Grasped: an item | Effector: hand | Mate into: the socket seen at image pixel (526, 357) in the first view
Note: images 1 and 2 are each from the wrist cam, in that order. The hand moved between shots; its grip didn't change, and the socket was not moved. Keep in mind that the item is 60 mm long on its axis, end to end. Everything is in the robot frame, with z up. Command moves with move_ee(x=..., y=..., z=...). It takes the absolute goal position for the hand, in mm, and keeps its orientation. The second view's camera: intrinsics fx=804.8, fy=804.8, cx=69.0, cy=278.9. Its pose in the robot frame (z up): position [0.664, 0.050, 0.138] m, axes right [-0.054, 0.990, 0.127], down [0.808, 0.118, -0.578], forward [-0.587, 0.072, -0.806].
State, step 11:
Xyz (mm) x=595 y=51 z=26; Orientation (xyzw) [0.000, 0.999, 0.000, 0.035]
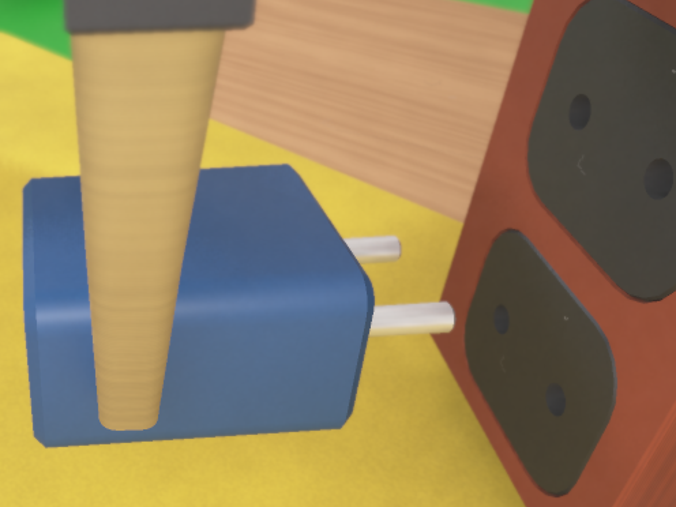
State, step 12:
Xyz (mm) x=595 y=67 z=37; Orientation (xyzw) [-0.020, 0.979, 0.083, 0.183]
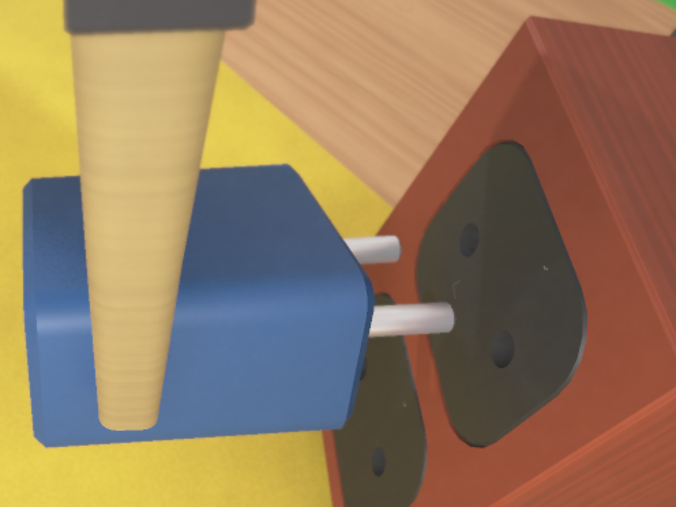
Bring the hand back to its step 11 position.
move_ee(x=595, y=51, z=26)
